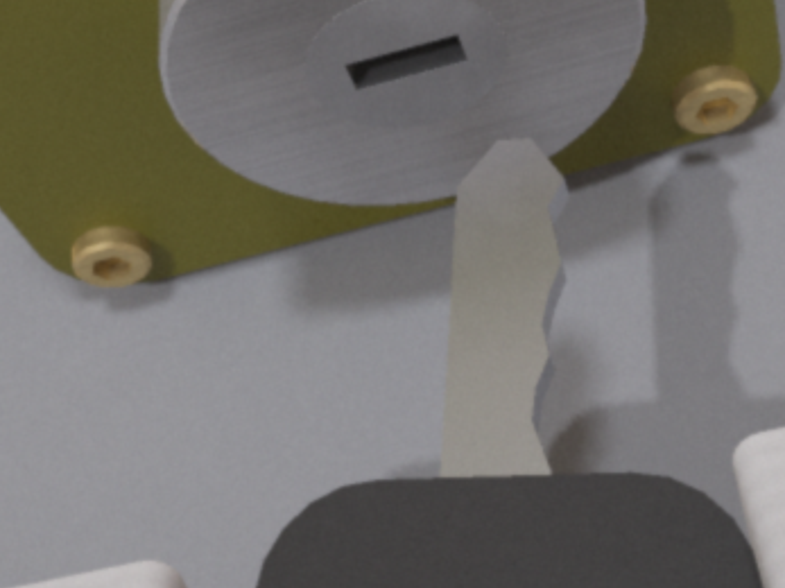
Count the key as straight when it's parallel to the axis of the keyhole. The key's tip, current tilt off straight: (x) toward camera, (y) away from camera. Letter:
x

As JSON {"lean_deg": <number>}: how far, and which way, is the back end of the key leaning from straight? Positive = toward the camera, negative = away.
{"lean_deg": -1.8}

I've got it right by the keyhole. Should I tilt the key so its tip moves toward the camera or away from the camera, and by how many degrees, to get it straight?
Tip away from the camera, 1.8°

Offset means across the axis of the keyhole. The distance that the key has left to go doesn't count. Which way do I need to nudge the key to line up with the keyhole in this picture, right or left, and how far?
Left, 5 mm

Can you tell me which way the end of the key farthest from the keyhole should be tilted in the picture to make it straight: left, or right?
Right

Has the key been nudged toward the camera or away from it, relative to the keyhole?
Away from it

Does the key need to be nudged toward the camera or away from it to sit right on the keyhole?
Toward it

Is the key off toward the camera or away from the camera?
away from the camera
